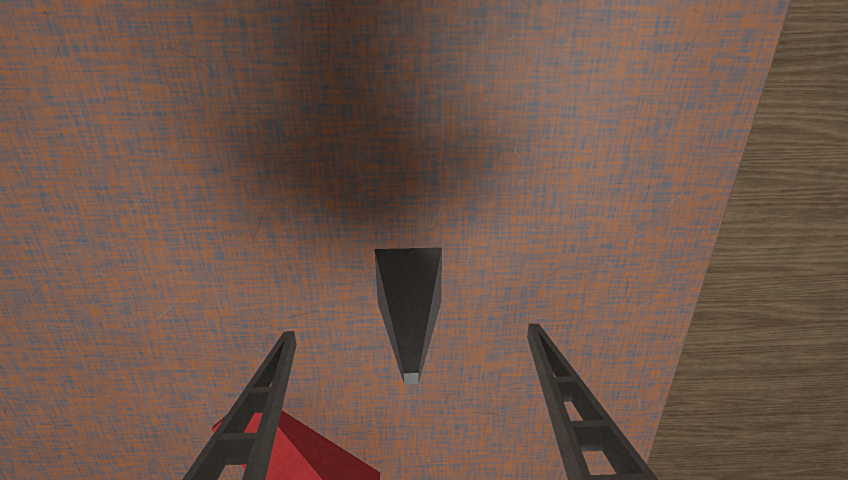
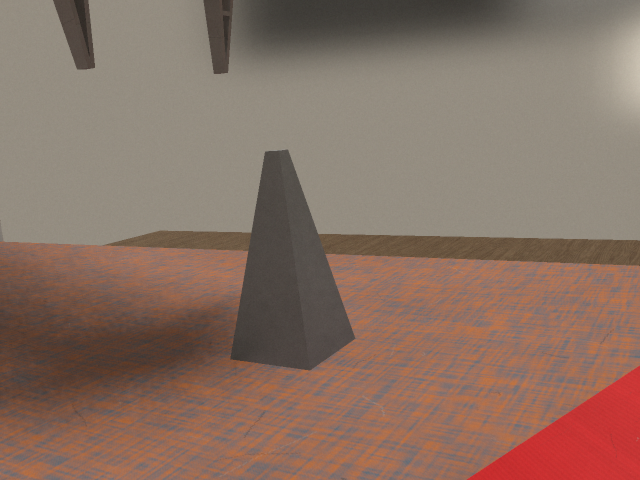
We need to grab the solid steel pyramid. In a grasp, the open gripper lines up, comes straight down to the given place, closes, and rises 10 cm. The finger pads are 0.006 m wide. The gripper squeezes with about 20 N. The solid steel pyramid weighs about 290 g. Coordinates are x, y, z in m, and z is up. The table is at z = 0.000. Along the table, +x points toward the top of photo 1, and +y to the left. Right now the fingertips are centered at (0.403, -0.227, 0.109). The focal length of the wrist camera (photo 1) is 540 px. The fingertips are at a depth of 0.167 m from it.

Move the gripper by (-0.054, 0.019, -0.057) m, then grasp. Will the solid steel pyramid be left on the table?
No

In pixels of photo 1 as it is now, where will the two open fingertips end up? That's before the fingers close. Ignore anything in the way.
(287, 348) and (447, 342)

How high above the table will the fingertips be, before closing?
0.051 m
